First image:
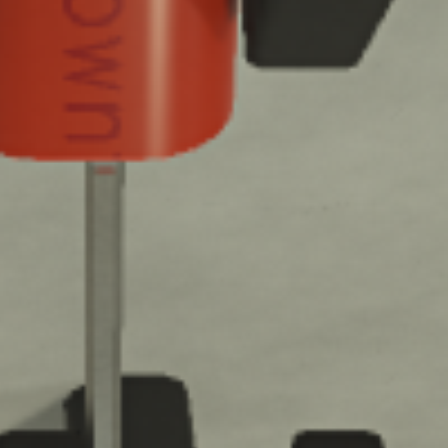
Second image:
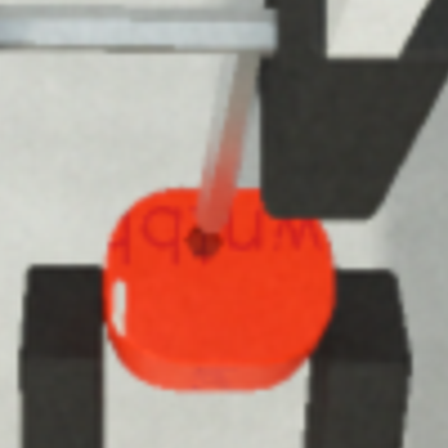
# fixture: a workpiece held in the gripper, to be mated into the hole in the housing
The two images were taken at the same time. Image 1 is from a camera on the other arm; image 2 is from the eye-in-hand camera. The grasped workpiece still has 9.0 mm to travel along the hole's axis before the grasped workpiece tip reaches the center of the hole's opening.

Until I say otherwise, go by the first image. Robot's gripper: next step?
It's lined up and straight, so guide it straight in.
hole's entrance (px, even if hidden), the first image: (108, 67)
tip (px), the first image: (105, 159)
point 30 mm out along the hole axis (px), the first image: (106, 352)
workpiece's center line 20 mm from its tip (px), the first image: (103, 343)
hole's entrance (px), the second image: (204, 241)
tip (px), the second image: (211, 217)
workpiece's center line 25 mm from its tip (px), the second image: (227, 139)
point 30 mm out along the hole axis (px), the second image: (221, 153)
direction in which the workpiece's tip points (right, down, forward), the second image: [-0.01, 0.31, 0.95]
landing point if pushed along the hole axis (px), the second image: (207, 241)
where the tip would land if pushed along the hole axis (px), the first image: (105, 67)
